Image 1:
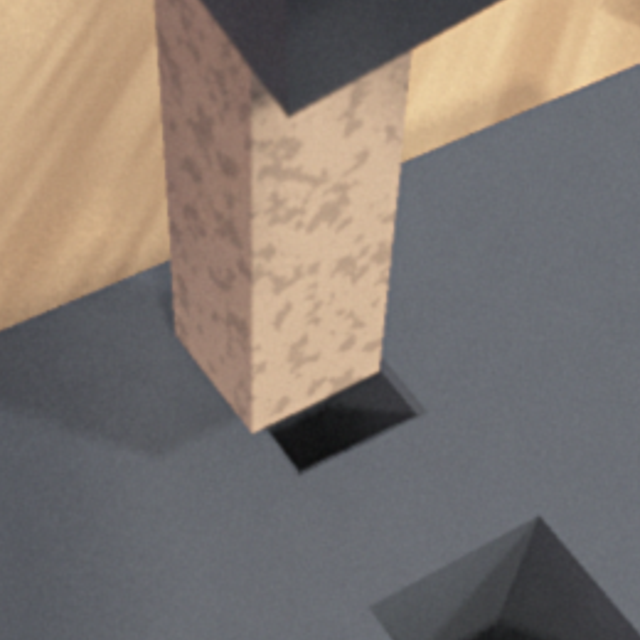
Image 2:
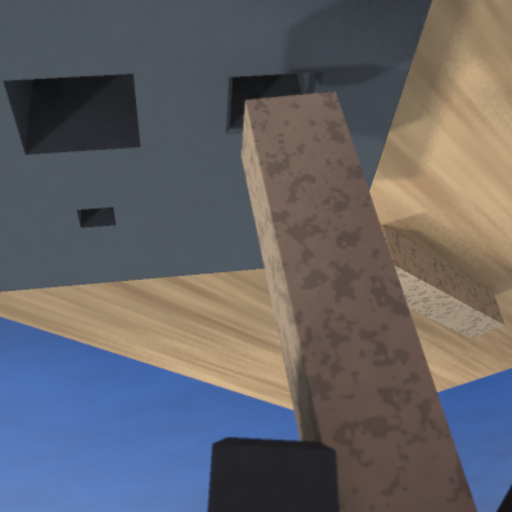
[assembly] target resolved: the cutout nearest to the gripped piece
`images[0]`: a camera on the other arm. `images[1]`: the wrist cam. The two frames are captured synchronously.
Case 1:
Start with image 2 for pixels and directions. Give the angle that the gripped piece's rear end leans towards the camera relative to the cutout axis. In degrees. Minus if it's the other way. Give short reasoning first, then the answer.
If it were straight, the gripped piece would be seen about 54° from end-on
It's seen about 53° from end-on
Its rear end leans 54 - 53 = 1° towards the camera, so its tip points away from the camera
Answer: 1
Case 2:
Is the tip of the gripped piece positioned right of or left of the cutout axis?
right
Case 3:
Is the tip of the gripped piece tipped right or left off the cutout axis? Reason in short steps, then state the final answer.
Tip at [286, 122]
30 mm back along its center line: [336, 311]
If it were straight, that would be at [323, 317]
The difference has a component of 14.0 px right
At about 8.18 px/mm, that's 14.0 / 8.18 = 1.7 mm
Its rear end leans asin(1.7 / 30) = 3° that way, so its tip points left
Answer: left
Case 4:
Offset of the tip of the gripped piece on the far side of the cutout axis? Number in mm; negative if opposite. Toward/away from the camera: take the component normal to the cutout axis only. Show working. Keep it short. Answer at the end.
Image 2: tip at [286, 122], cutout at [272, 104]
Image 1: tip at [276, 355], cutout at [320, 388]
Let g be the gap along the axis, d the offset away from image 2's camera, and s the offset to the right in image 2
s ≈ 1.5 mm
In image 2 it looks 3.1 mm out along the axis: 0.79 g + 0.61 d - 0.01 s = 3.1
In image 1 it looks -4.4 mm across the axis (right is positive): 0.62 d - 0.78 s = -4.4
Solving: g = 8.0 mm, d = -5.2 mm
Answer: -5.2
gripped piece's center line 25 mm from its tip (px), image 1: [279, 144]
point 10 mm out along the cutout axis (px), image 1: [330, 321]
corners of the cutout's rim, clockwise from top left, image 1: [223, 367], [339, 315], [418, 410], [299, 468]
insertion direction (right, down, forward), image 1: [-0.04, 0.59, 0.81]
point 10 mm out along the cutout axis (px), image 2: [281, 155]
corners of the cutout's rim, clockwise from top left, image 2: [233, 79], [318, 75], [308, 126], [230, 131]
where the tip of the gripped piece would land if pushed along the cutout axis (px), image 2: [278, 83]
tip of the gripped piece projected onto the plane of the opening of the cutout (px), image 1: [270, 407]
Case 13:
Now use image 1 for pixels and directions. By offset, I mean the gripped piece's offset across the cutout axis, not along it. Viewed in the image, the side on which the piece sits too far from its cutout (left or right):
Left
